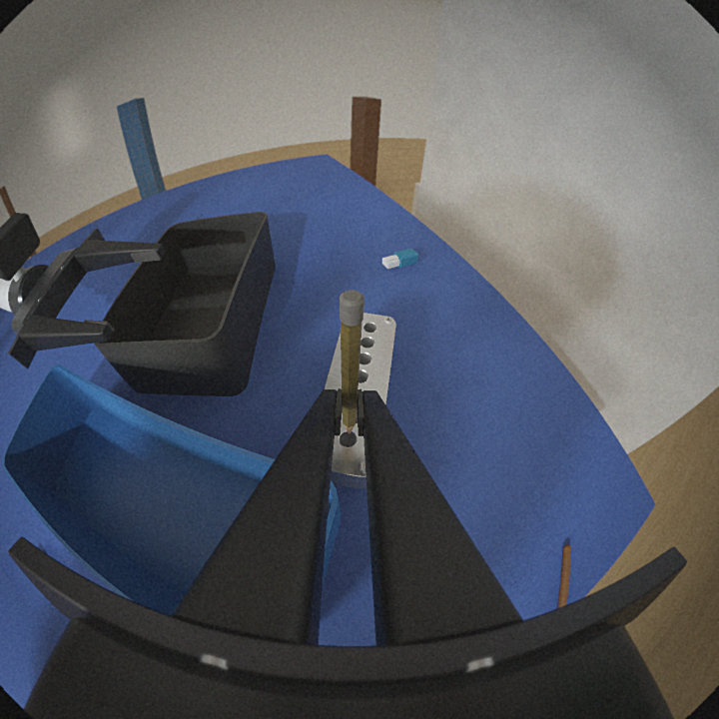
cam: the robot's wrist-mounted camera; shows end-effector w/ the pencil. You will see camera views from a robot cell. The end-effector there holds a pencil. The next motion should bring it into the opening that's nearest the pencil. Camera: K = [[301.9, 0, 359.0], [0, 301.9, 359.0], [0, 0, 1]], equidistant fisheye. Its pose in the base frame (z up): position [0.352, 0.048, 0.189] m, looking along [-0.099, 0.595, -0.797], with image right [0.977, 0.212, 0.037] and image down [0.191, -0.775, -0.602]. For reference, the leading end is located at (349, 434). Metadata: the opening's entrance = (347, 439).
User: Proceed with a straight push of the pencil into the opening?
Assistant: Yes. It's lined up and straight, so guide it straight in.

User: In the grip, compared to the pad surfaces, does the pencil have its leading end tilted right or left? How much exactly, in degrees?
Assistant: 0°

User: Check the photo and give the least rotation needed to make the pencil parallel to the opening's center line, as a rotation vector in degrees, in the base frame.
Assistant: [0, 0, 0]

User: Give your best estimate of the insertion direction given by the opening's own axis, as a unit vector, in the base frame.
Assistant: [0.00, 0.00, -1.00]
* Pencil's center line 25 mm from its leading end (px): (349, 414)
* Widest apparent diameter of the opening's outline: 17 px
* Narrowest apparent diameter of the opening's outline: 16 px
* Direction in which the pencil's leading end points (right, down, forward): [-0.04, 0.61, 0.80]
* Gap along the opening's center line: 0.005 m
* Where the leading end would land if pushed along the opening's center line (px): (349, 438)
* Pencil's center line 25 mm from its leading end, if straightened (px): (349, 414)
